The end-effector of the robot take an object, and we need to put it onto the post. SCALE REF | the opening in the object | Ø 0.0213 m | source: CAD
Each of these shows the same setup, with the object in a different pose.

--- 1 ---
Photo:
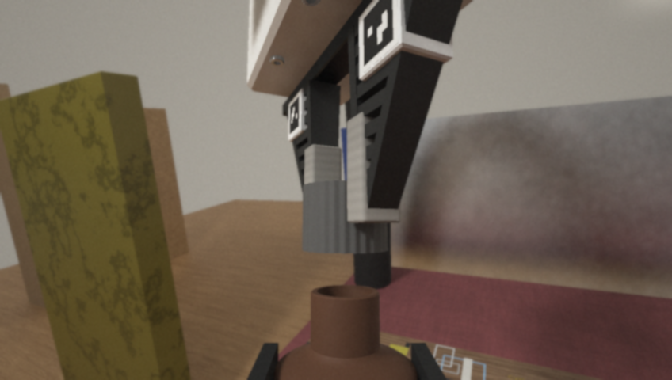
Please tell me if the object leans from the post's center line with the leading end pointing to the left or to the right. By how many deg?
0.0°
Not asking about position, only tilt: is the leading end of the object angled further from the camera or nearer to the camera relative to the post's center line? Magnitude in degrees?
0.0°
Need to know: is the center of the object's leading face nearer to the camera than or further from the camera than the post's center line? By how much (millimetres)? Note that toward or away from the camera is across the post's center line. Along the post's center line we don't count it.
0.0 mm
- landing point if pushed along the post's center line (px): (344, 290)
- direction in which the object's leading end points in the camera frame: [0.00, 0.99, -0.11]
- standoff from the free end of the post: 11.9 mm

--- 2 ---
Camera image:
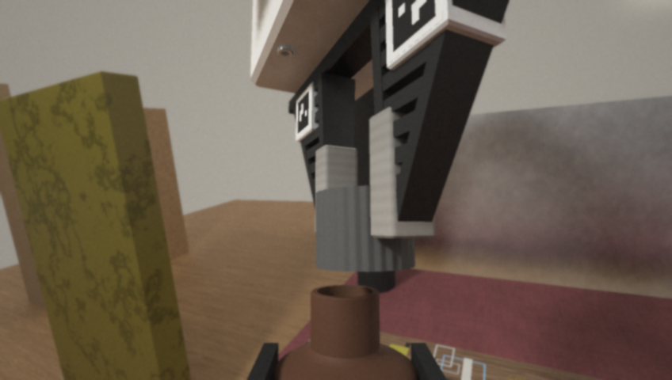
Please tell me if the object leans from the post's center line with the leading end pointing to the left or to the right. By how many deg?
1.0° right
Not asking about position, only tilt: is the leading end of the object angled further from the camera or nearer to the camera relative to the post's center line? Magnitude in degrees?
1.6° nearer
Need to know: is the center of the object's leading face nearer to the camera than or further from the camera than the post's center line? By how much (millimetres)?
11.9 mm nearer
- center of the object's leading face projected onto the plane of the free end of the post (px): (365, 300)
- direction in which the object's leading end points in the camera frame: [0.02, 0.99, -0.14]
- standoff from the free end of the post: 8.6 mm
